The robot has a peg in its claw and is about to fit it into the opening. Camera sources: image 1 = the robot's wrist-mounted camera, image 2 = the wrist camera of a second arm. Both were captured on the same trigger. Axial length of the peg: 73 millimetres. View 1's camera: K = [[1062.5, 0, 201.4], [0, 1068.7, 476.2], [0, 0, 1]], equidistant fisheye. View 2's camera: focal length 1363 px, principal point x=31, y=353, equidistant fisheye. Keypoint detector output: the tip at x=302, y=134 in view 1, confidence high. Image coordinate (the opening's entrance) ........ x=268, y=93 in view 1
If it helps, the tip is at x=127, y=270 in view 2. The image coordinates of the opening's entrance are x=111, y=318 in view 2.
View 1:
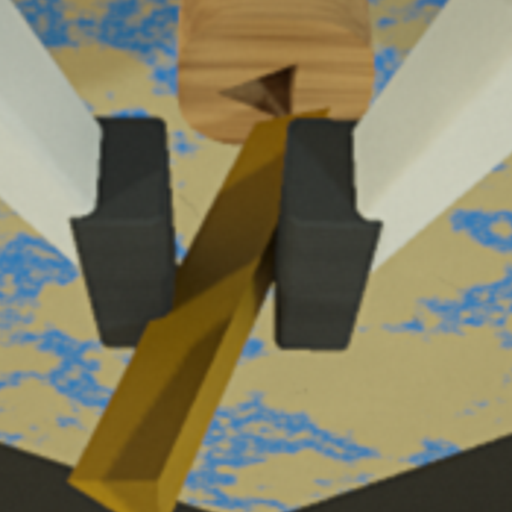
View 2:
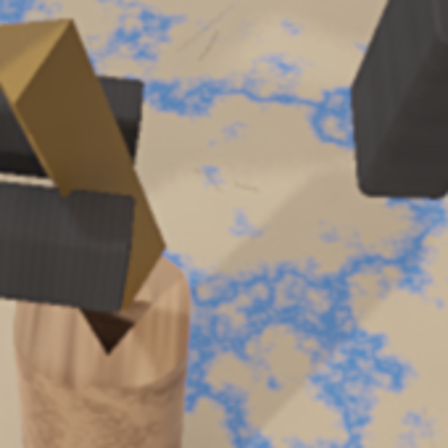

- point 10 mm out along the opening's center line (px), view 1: x=269, y=140
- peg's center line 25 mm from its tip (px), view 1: x=253, y=235
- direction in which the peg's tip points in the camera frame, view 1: [0.34, -0.79, 0.50]
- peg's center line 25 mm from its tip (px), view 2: x=97, y=208
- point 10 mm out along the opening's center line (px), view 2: x=111, y=280
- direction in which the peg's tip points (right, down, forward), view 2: [0.25, 0.33, 0.91]
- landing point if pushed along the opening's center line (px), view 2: x=126, y=294
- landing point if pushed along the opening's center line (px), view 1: x=301, y=104
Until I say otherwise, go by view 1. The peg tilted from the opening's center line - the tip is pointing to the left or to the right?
right
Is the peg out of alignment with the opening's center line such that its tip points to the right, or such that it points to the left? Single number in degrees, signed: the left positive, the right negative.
-18
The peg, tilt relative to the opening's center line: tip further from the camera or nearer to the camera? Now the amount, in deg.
12 degrees further
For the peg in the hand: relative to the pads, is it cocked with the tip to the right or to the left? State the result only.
right
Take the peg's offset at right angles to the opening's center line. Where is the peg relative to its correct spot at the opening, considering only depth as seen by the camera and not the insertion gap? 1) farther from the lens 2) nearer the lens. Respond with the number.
1
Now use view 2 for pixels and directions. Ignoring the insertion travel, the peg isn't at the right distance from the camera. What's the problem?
It's too far from the camera.
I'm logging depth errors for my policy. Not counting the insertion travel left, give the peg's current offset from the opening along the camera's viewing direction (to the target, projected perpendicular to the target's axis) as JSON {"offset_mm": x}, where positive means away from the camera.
{"offset_mm": 5.3}
